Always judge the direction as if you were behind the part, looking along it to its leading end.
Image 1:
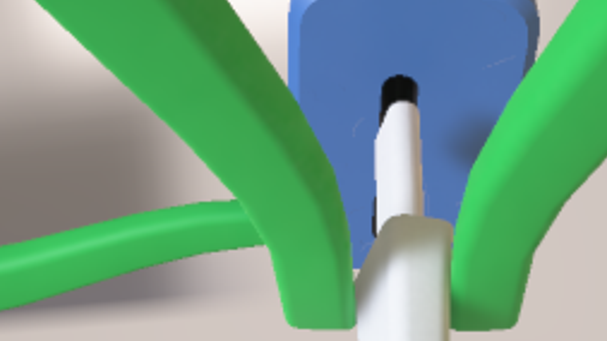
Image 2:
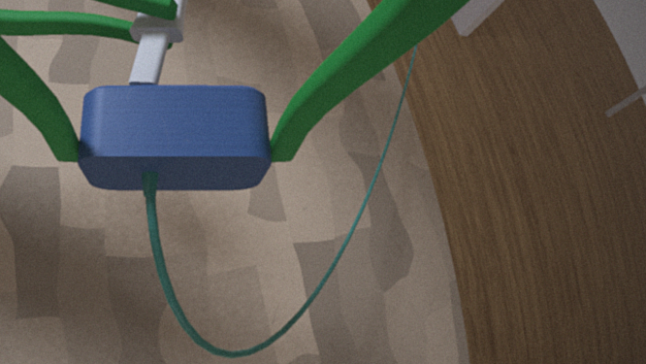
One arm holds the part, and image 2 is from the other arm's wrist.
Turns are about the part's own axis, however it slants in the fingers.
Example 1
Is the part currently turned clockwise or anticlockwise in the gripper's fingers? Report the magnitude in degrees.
16° clockwise
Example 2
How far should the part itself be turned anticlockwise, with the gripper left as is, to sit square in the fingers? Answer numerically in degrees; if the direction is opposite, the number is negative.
16
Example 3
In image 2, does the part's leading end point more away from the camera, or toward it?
Toward
